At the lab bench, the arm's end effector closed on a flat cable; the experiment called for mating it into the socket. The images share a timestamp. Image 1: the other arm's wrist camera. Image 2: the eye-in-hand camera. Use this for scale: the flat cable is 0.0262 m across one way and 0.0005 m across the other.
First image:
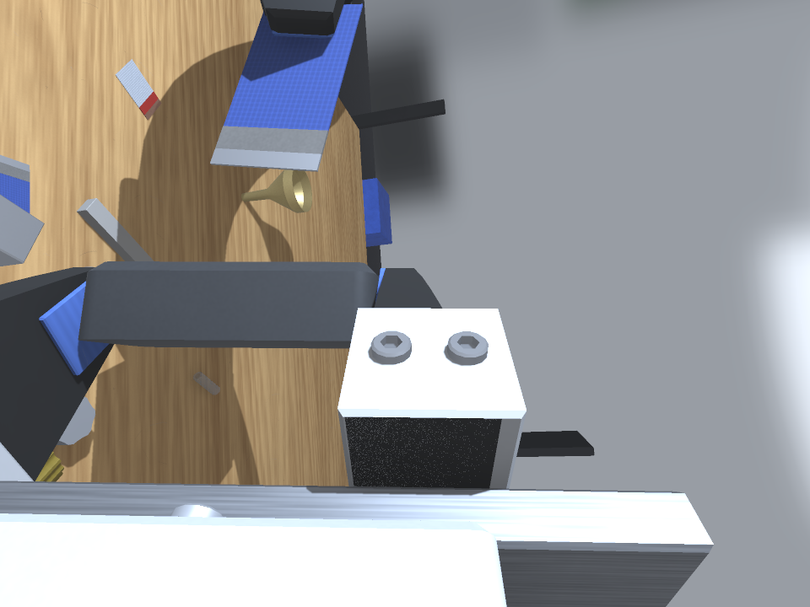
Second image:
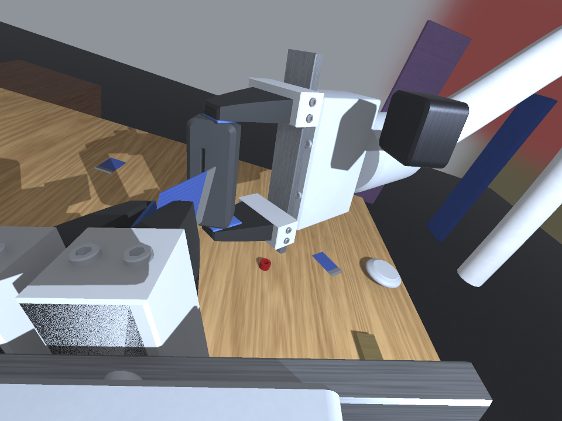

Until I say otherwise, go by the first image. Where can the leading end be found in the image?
(262, 167)
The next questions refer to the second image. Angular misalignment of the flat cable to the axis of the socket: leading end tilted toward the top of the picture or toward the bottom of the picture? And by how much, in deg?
11° down
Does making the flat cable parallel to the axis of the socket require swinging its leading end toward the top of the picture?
yes
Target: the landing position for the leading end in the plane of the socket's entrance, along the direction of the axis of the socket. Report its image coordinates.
(220, 176)
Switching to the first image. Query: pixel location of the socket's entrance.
(266, 276)
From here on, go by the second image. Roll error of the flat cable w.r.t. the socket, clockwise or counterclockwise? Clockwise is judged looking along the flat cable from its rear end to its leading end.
clockwise
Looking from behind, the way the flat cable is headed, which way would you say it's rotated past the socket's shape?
Clockwise.
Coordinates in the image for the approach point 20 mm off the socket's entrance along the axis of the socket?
(189, 191)
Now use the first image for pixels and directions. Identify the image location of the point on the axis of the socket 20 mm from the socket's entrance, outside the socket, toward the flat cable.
(271, 195)
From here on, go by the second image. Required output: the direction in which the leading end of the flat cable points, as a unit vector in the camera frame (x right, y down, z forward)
[0.11, -0.30, 0.95]
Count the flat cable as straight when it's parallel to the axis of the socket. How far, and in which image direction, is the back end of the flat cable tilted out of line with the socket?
4° to the left
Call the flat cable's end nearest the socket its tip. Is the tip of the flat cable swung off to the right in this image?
Yes.
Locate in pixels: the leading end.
(208, 194)
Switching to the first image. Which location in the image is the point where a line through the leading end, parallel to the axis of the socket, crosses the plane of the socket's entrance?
(255, 266)
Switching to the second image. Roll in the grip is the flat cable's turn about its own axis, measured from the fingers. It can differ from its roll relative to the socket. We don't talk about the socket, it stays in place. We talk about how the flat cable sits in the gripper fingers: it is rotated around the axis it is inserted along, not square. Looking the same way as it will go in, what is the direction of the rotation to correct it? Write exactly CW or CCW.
CCW
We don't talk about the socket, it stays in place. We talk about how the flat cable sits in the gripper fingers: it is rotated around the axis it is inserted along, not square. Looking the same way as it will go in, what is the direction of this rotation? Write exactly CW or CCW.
CW
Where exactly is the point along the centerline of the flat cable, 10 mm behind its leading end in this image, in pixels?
(199, 201)
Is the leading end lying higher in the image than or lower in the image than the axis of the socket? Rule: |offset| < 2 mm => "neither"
neither
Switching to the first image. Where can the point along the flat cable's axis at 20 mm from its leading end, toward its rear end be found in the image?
(285, 92)
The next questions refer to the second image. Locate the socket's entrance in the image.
(202, 174)
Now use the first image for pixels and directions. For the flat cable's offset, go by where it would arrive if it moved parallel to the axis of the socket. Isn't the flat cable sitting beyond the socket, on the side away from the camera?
No
